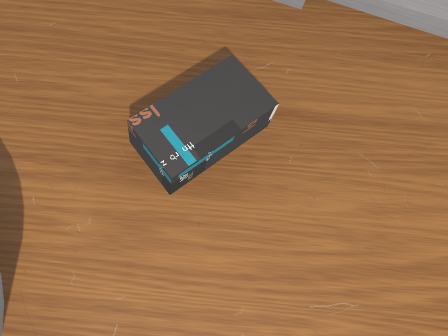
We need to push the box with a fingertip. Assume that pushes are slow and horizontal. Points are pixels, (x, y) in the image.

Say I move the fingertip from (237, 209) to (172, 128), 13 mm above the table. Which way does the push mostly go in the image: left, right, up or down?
up

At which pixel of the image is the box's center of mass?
(201, 123)

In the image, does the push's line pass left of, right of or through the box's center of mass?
Left of it

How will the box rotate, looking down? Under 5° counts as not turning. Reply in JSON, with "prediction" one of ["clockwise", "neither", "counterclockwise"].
{"prediction": "clockwise"}
